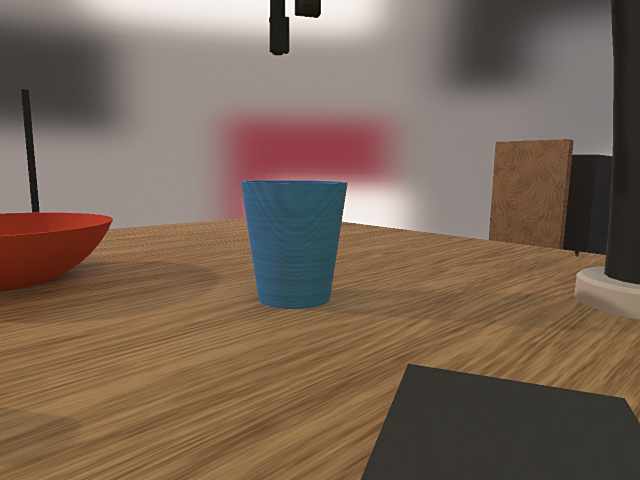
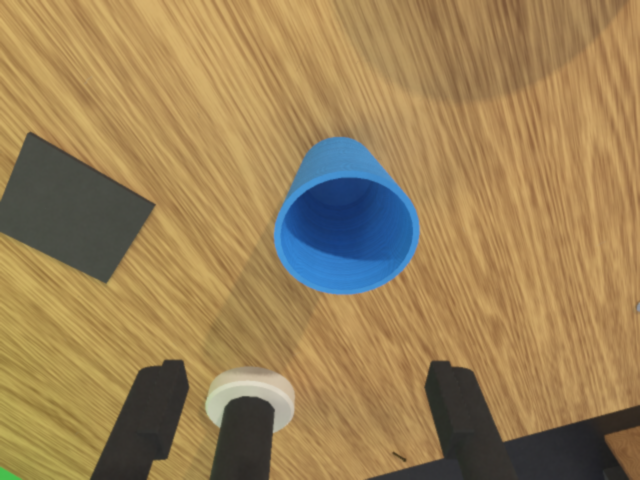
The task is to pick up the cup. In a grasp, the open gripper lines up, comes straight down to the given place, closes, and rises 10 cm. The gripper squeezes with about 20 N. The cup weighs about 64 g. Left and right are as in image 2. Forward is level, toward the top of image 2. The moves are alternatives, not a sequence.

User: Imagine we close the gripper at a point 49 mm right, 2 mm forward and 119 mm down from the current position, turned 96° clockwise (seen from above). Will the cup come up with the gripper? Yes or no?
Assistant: No

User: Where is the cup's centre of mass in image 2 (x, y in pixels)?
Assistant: (341, 199)

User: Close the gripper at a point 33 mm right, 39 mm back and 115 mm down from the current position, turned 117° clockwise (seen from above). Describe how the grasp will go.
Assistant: A finger hits the cup on the way in.
